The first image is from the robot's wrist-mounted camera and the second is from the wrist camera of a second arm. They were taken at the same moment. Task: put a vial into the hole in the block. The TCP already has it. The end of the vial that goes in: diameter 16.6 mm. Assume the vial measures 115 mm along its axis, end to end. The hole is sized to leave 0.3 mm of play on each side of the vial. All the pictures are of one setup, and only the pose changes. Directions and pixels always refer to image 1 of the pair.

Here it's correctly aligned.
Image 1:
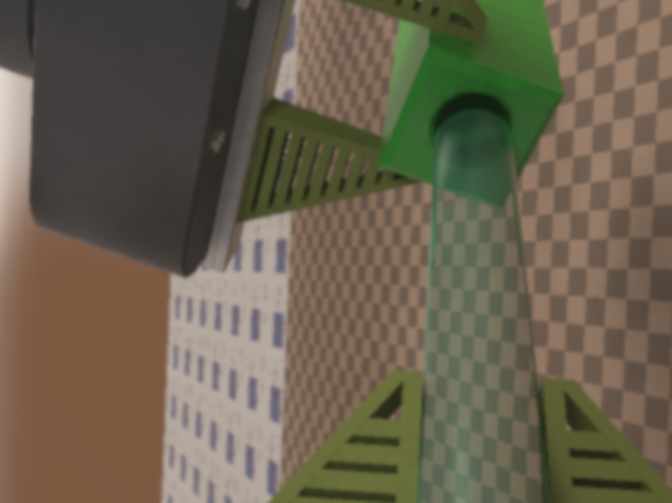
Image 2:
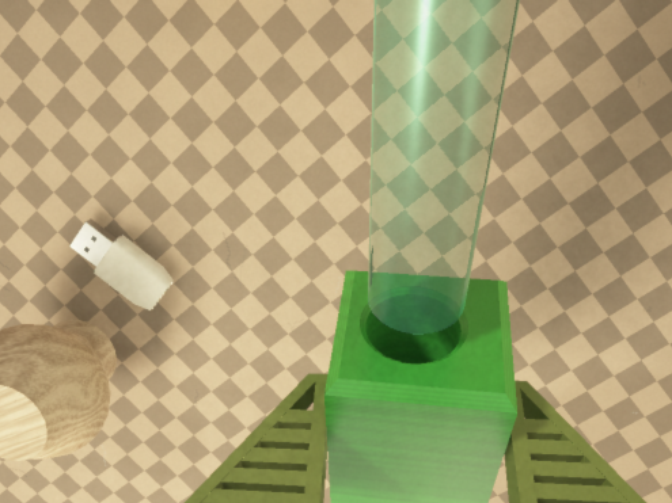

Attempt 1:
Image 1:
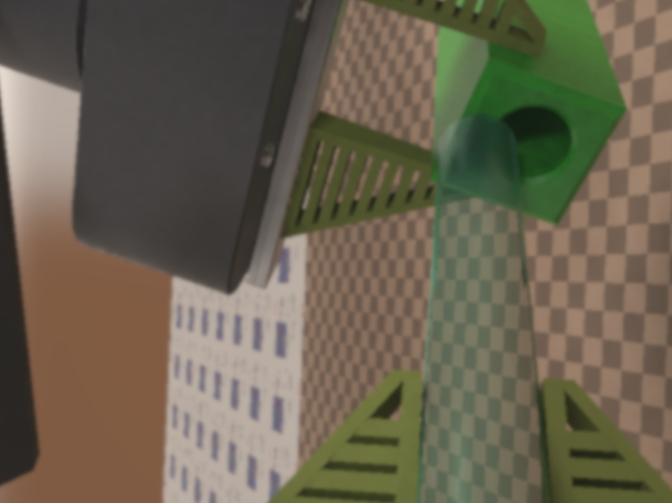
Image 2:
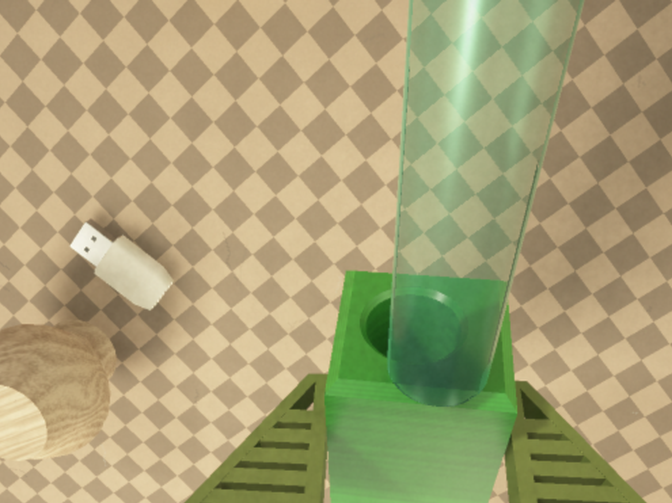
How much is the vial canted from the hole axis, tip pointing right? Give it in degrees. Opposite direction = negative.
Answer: 1
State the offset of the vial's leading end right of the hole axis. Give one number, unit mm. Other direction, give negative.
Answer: -11.4
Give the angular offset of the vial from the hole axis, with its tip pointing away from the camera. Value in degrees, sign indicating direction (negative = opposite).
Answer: 0
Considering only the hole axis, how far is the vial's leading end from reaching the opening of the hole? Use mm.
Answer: 0.5 mm
